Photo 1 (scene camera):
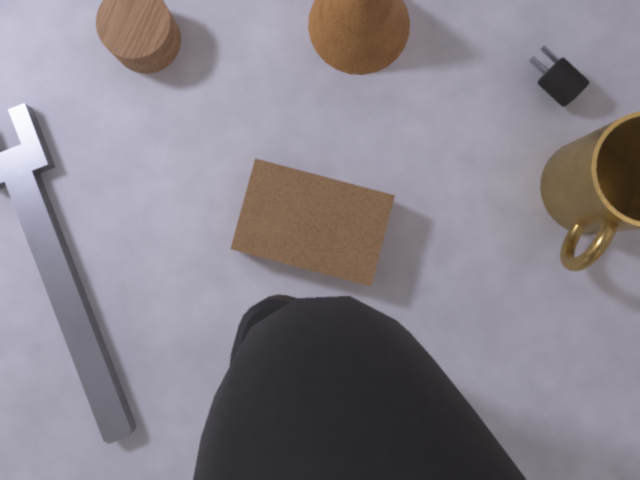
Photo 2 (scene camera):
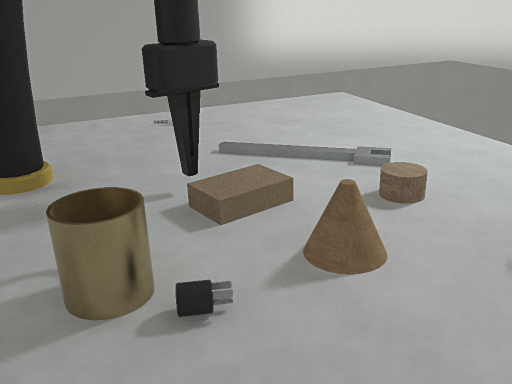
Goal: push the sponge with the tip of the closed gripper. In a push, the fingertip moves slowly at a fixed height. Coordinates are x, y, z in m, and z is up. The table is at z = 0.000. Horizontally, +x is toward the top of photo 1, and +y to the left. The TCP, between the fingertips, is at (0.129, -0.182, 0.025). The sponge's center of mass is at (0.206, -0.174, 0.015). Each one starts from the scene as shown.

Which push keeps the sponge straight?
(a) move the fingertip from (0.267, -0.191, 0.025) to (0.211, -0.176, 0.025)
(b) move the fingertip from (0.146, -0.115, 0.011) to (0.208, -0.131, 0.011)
(a)
